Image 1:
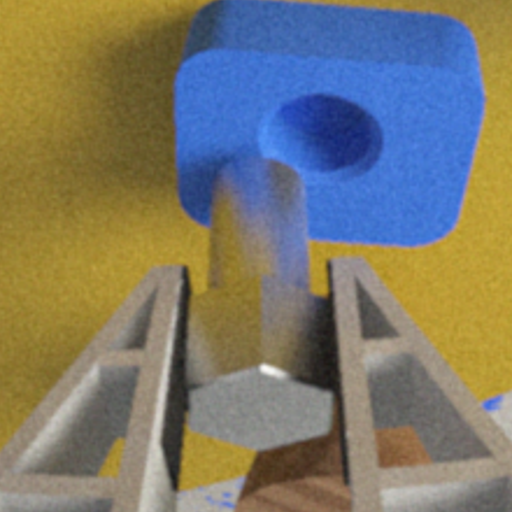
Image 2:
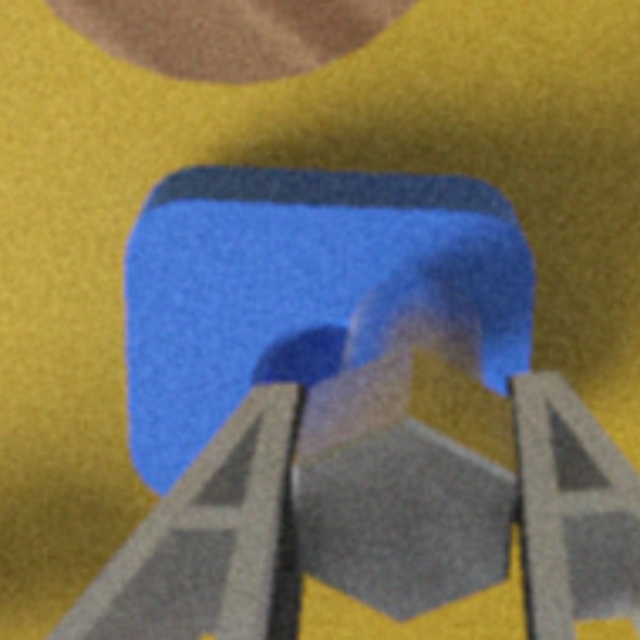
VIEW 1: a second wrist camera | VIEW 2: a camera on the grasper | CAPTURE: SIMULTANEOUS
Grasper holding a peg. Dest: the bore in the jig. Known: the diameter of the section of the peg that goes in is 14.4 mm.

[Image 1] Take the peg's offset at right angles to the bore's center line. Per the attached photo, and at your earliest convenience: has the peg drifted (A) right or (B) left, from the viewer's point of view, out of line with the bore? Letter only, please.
B
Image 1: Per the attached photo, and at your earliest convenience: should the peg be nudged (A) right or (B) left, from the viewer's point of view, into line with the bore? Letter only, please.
A
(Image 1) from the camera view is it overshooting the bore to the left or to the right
to the left
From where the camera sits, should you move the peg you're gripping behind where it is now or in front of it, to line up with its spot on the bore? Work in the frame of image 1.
In front
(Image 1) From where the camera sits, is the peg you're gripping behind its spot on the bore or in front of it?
Behind
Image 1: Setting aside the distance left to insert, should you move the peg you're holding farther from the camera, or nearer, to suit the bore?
Nearer
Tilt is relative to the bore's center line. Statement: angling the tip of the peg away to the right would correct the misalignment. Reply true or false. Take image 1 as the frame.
true
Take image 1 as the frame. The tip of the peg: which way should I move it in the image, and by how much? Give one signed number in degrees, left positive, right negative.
-5°
